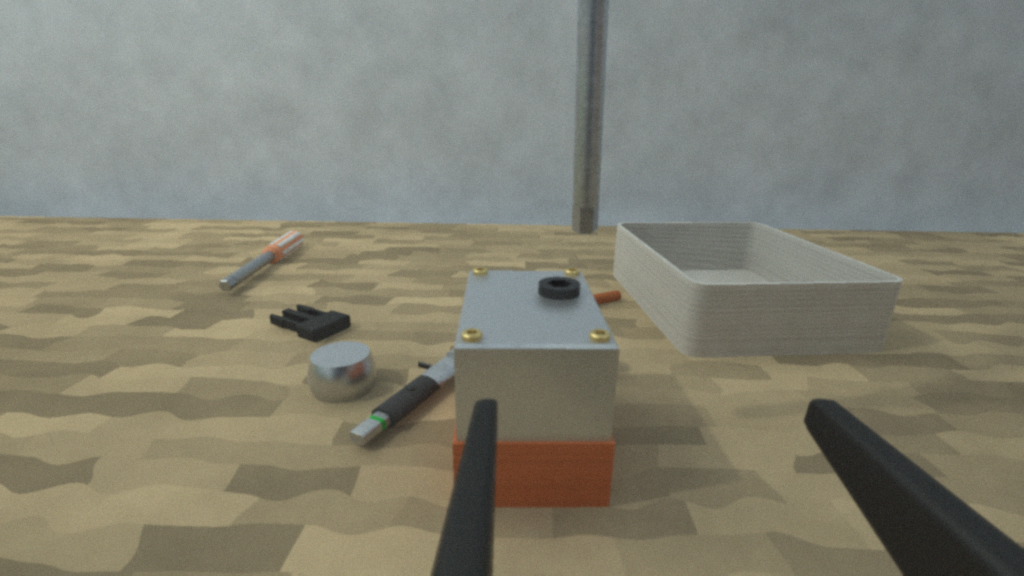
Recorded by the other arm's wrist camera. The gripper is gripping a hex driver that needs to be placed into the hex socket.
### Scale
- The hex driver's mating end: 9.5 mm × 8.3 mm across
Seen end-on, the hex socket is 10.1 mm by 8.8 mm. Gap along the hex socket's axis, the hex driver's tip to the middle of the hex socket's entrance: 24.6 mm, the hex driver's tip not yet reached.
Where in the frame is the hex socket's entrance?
(559, 283)

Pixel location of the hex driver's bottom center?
(584, 230)

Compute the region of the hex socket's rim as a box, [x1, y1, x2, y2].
[547, 279, 571, 286]

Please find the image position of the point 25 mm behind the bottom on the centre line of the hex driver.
(587, 162)

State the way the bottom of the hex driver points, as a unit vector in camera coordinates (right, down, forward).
[0.03, 0.91, 0.42]

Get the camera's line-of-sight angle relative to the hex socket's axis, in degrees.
71

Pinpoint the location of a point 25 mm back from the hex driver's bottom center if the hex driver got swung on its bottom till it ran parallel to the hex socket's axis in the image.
(589, 161)

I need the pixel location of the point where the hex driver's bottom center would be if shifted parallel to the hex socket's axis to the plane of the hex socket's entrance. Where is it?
(580, 293)

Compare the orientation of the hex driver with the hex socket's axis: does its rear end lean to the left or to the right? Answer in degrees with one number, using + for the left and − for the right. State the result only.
2

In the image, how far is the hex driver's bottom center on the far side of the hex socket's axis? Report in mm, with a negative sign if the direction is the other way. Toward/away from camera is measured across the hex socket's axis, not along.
-11

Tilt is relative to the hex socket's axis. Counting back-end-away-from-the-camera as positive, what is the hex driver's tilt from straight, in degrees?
-6 degrees

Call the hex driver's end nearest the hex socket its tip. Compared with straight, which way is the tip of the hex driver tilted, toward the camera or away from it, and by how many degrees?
Away from the camera, 6°

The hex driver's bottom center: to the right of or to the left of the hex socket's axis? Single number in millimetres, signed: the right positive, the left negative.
9

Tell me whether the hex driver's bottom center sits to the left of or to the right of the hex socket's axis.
right
